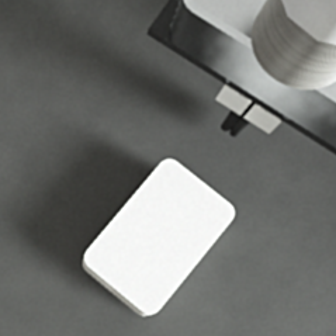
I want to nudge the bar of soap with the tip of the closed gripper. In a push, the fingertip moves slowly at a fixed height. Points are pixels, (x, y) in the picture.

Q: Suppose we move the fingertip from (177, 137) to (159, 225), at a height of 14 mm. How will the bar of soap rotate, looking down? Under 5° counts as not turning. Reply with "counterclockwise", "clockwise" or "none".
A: none
